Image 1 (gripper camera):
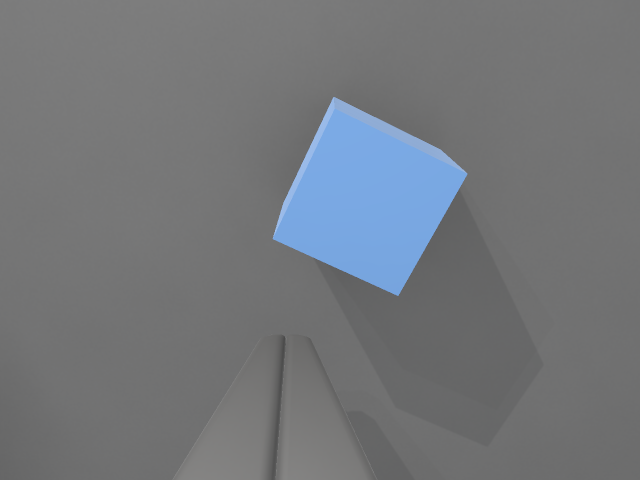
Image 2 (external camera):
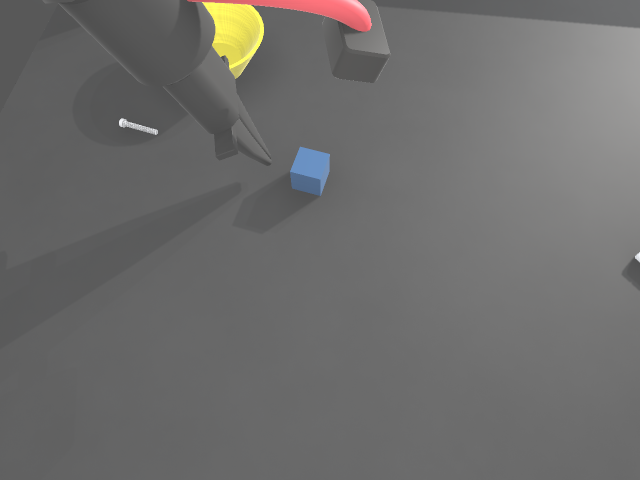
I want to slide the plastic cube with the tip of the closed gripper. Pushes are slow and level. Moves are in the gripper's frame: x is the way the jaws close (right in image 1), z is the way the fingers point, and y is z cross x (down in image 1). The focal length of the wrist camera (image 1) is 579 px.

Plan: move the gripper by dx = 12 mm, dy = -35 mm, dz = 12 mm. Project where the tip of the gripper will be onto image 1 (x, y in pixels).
(340, 174)

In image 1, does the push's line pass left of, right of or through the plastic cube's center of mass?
Left of it

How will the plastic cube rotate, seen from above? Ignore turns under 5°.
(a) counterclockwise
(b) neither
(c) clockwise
c

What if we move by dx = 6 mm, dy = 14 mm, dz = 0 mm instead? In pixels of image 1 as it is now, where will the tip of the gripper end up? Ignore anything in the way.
(316, 382)

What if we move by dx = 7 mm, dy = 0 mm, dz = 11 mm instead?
(317, 306)

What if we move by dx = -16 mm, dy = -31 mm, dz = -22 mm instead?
(164, 311)

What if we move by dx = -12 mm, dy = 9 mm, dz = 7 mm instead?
(239, 347)

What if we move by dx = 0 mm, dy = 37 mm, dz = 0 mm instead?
(293, 439)
